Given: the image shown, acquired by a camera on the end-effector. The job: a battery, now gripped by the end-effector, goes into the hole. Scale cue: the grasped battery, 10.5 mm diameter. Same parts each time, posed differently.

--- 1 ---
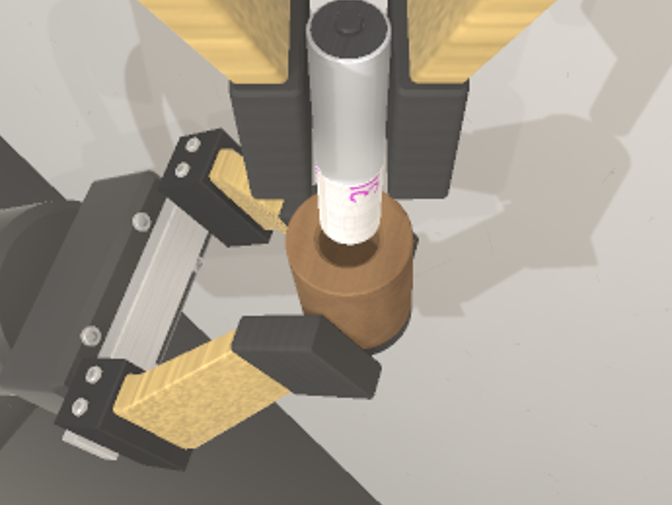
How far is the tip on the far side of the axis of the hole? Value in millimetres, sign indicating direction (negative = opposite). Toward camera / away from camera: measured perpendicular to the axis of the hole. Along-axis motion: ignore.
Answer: -3.0

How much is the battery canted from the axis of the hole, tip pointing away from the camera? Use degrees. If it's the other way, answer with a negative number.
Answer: 1

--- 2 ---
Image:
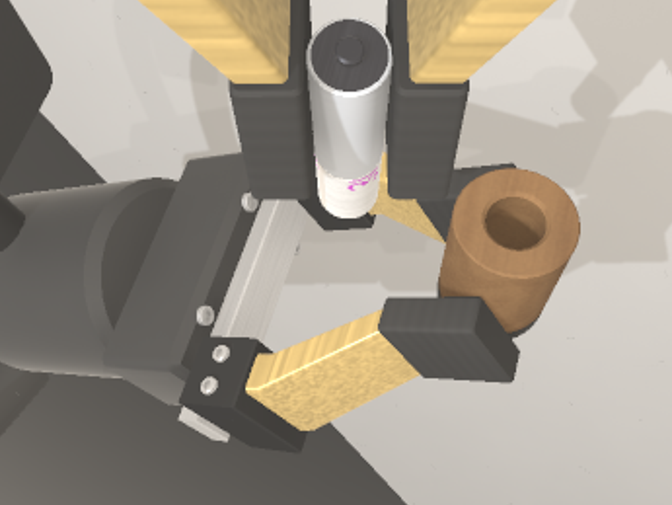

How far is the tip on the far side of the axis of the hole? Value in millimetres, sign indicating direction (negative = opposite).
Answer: -7.1

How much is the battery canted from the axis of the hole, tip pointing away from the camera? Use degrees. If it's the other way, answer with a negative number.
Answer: 12
